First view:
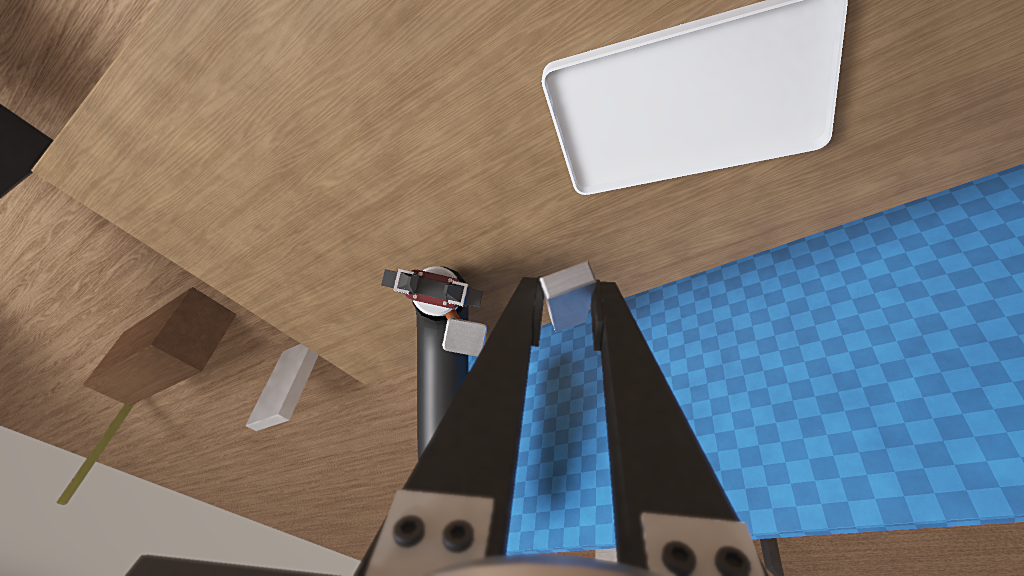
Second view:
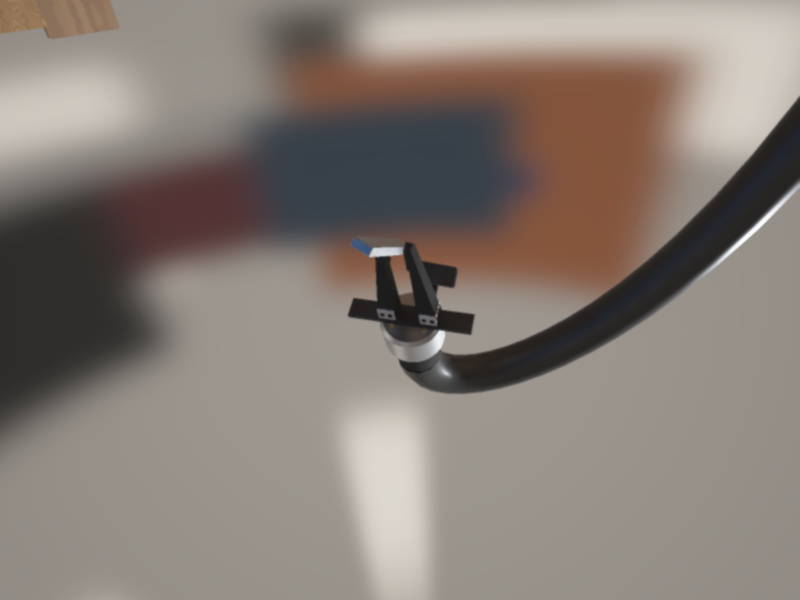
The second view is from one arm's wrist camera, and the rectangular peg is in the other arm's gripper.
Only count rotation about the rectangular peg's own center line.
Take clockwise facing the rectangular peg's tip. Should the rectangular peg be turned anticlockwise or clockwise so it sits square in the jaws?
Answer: anticlockwise
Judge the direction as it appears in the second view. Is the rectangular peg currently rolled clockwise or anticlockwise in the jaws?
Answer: clockwise
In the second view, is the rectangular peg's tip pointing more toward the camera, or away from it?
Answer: toward
